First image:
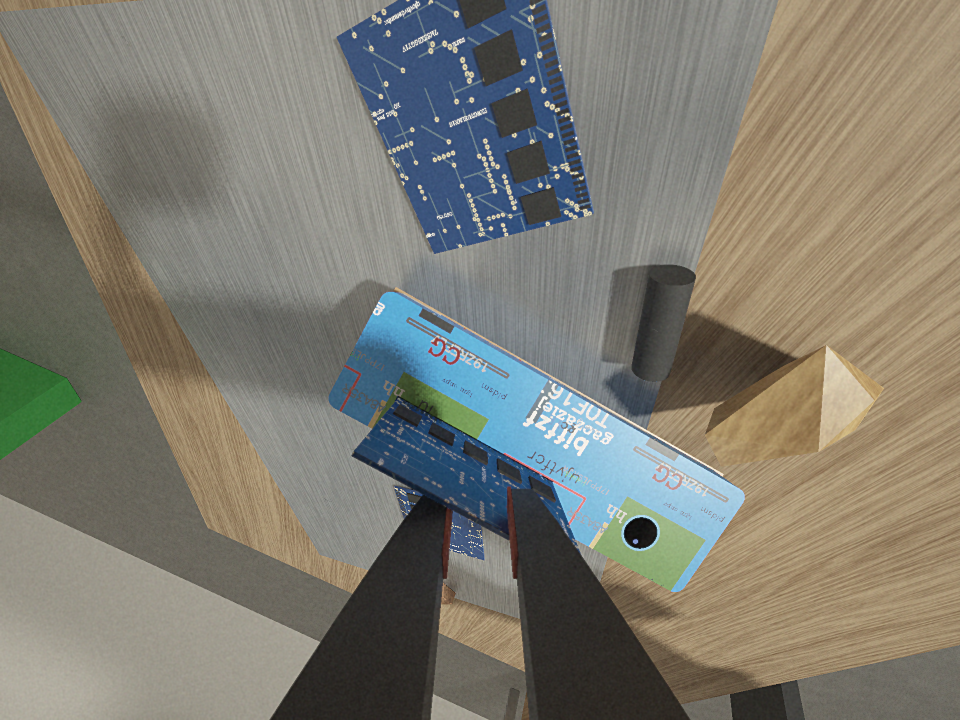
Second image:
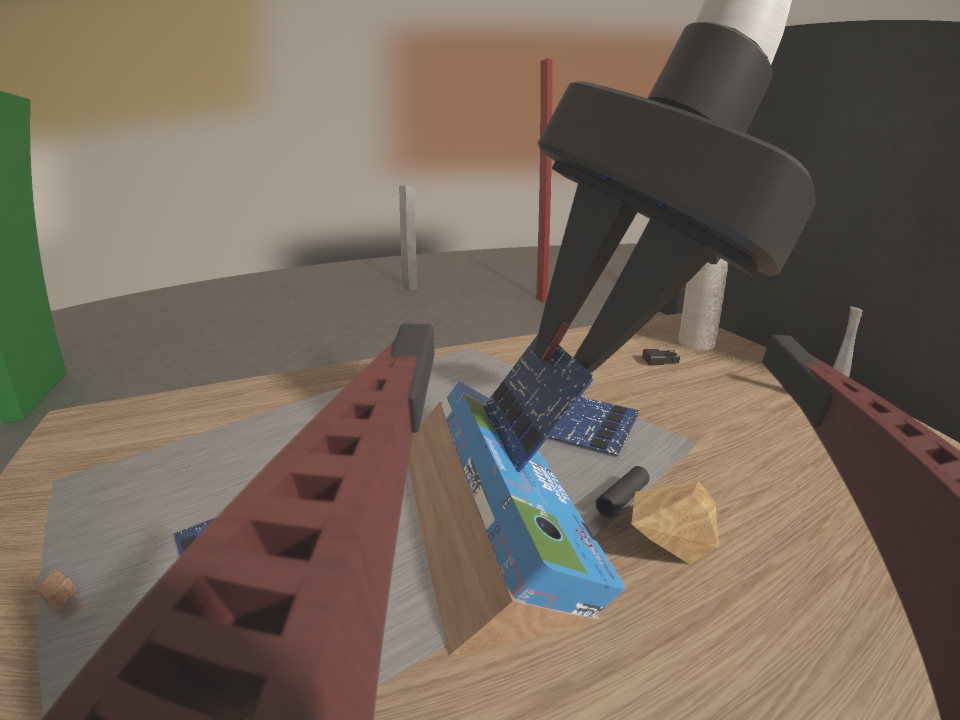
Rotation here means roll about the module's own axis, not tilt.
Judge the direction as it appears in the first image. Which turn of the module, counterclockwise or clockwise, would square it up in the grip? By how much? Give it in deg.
30 degrees counterclockwise
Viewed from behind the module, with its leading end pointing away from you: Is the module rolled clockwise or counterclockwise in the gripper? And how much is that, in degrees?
30 degrees clockwise
